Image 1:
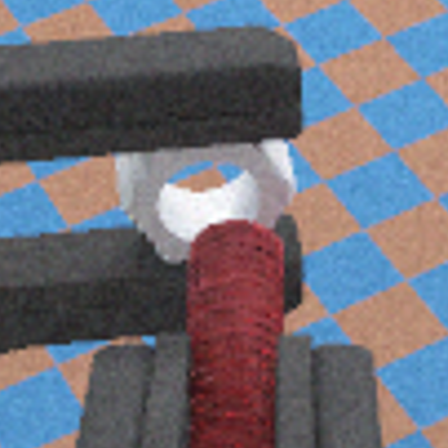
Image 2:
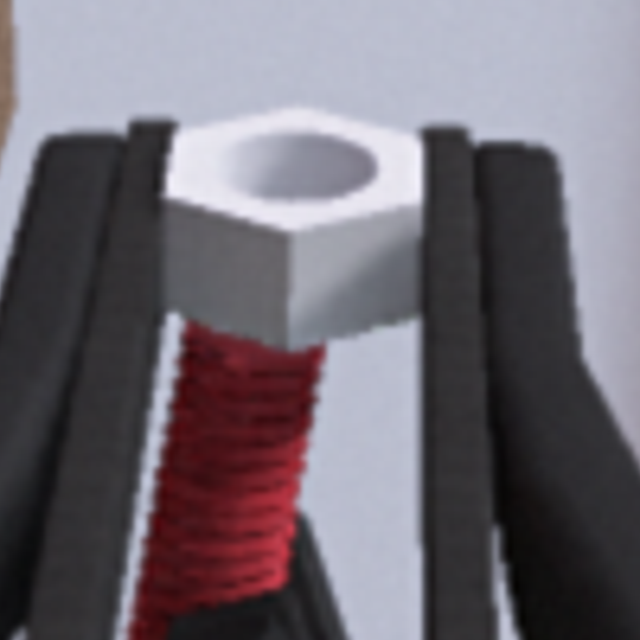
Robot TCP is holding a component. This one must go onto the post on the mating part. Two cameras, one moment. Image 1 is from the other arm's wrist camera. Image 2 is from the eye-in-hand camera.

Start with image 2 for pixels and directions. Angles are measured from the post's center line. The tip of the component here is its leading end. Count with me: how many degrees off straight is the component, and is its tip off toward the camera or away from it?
8 degrees, away from the camera.
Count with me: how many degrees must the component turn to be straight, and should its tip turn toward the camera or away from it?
8 degrees, toward the camera.
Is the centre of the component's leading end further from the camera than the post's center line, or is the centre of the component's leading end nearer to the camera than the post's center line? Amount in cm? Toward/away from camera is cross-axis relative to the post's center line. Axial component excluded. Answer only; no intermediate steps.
0.17 cm nearer
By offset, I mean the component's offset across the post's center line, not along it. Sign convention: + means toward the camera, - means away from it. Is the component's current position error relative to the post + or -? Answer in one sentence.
The error is +.
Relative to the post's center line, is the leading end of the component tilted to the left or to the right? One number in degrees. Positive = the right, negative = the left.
9
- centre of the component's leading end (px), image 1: (209, 202)
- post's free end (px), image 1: (236, 248)
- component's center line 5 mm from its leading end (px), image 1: (201, 153)
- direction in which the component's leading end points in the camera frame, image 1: [0.13, 0.57, -0.81]
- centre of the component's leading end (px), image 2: (293, 286)
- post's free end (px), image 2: (255, 333)
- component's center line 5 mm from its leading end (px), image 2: (295, 168)
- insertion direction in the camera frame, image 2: [-0.18, 0.97, 0.17]
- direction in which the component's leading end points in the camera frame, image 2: [-0.02, 0.96, 0.29]
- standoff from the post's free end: 0.28 cm
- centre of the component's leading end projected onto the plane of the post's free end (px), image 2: (281, 354)
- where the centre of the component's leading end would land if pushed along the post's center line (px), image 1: (208, 237)
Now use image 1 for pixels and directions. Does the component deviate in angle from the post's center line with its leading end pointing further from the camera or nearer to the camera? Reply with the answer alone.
nearer
